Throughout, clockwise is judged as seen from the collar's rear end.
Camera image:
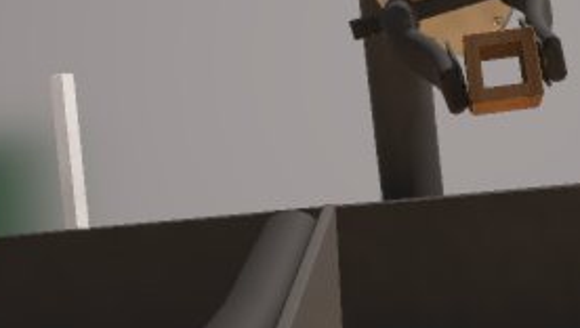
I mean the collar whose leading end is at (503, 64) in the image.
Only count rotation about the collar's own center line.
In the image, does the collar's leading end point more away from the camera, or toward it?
toward

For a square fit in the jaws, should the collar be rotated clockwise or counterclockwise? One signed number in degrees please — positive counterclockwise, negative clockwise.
-11
